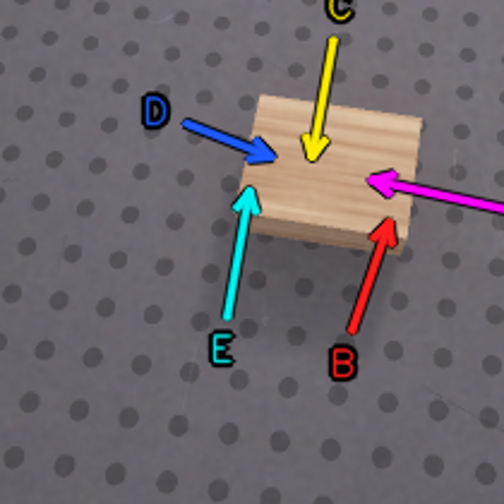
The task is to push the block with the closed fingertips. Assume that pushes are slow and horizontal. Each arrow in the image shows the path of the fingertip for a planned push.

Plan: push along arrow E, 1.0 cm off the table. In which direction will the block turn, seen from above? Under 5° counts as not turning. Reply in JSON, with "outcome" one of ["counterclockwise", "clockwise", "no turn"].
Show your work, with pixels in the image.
The push goes from (227, 317) to (249, 191).
In the image, it goes mostly up.
The center of mass is at (330, 175).
The push's line passes left of the center of mass.
Pushing up, left of the center of mass, turns it clockwise.
Answer: {"outcome": "clockwise"}
